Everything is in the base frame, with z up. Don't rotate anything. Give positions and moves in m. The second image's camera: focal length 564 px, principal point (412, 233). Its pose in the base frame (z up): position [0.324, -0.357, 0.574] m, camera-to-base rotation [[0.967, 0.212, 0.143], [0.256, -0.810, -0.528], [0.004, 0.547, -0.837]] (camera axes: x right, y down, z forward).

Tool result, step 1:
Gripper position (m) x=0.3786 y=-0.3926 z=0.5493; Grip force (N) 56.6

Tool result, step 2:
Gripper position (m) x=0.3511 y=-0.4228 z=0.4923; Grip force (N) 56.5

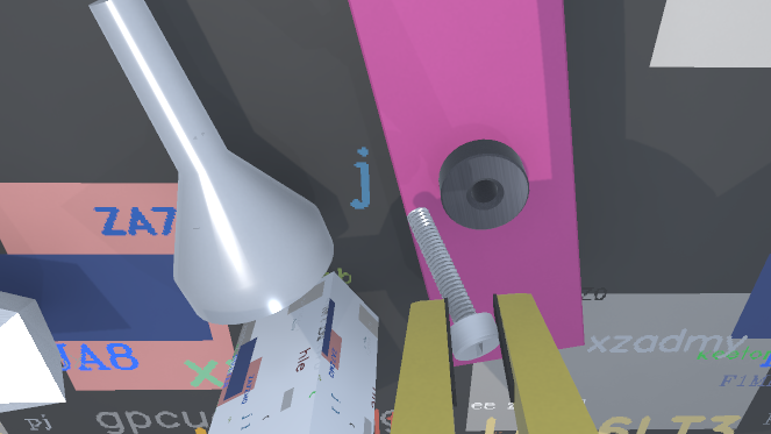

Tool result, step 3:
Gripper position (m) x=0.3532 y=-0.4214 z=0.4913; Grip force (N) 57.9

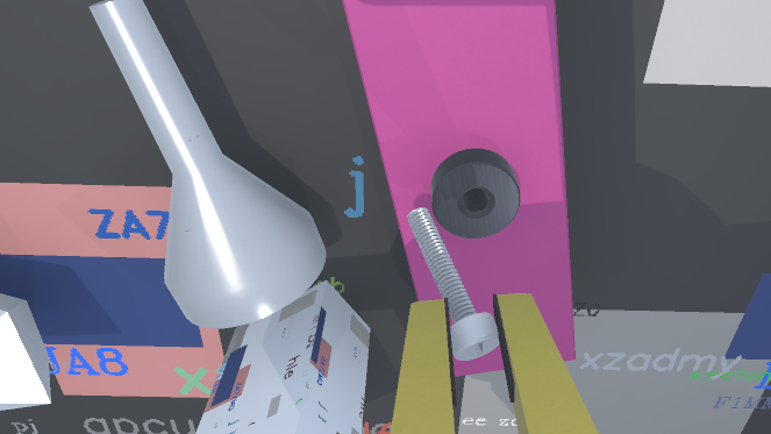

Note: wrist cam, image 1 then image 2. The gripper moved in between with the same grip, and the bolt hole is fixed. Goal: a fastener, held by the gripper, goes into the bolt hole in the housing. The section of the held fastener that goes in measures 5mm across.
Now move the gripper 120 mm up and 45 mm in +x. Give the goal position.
x=0.3982 y=-0.4214 z=0.6113
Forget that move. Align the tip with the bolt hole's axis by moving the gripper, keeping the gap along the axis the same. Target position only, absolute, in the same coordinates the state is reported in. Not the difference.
x=0.3648 y=-0.4163 z=0.4913
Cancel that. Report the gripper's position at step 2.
x=0.3511 y=-0.4228 z=0.4923
